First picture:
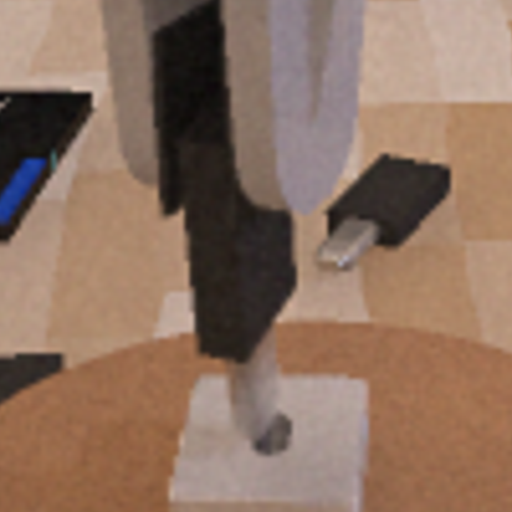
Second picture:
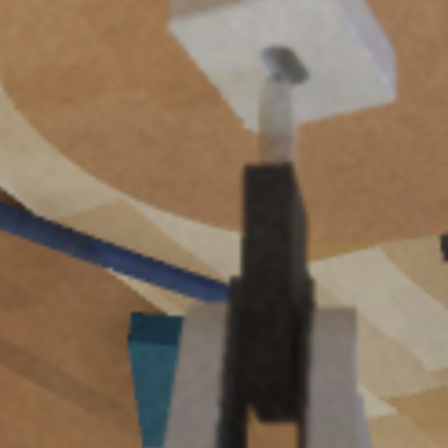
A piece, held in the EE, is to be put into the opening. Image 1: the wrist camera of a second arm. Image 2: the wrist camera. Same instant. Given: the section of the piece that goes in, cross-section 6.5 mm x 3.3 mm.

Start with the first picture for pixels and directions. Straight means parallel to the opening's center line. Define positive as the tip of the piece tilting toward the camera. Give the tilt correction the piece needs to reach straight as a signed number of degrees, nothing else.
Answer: 5

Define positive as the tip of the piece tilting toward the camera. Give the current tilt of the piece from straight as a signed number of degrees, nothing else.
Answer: -5

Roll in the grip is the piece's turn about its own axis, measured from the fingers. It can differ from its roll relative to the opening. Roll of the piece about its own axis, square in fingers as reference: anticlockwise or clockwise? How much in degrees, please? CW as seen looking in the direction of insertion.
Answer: 5° anticlockwise

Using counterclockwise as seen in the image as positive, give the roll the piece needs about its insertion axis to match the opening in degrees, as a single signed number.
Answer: 17

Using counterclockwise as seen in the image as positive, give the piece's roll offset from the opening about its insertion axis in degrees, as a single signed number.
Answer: -17

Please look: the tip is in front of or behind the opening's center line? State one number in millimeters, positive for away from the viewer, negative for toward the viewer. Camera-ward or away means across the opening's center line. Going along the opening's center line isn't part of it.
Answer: -0.9
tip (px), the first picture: [257, 427]
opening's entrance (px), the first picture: [271, 433]
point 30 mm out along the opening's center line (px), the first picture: [256, 139]
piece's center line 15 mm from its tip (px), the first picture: [246, 293]
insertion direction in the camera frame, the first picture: [-0.06, 0.84, 0.54]
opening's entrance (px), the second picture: [285, 65]
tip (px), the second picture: [278, 85]
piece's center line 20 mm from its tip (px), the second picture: [276, 268]
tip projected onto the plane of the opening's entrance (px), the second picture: [279, 74]
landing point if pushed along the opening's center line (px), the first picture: [258, 439]
